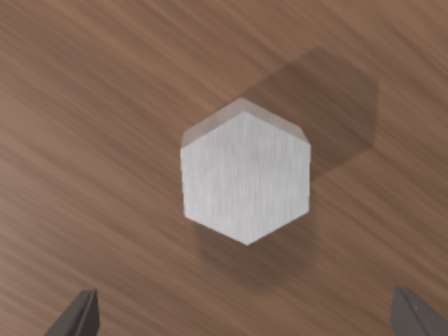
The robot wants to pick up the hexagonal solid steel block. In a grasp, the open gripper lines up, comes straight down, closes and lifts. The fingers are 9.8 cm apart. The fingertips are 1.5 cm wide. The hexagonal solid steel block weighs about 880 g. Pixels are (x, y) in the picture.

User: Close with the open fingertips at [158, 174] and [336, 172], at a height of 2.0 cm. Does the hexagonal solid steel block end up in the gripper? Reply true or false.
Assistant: true
